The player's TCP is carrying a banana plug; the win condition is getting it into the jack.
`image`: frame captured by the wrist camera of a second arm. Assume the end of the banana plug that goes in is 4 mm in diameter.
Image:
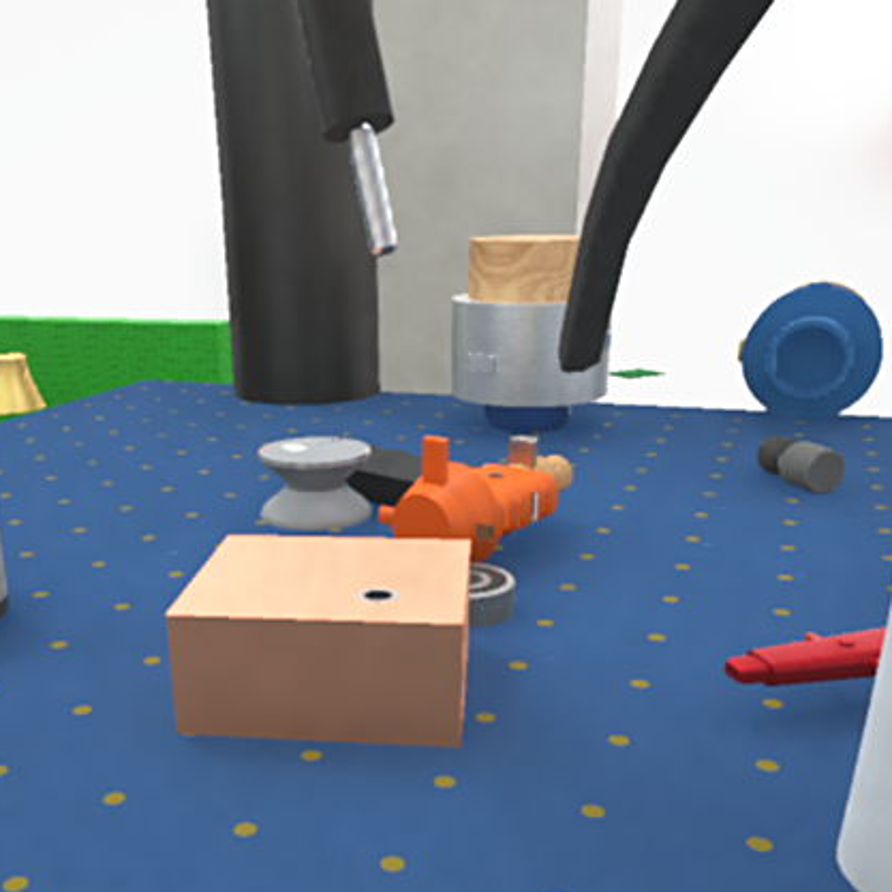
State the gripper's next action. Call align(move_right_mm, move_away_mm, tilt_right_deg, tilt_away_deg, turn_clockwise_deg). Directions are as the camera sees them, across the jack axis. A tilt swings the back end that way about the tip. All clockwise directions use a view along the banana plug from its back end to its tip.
align(-1.7, -1.9, 11, -14, 0)
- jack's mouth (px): x=377, y=595
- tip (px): x=385, y=253
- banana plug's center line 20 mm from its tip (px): x=356, y=114
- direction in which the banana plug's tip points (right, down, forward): [0.21, 0.97, 0.11]
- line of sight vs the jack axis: 69 degrees
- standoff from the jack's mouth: 53 mm
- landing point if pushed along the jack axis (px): x=388, y=591
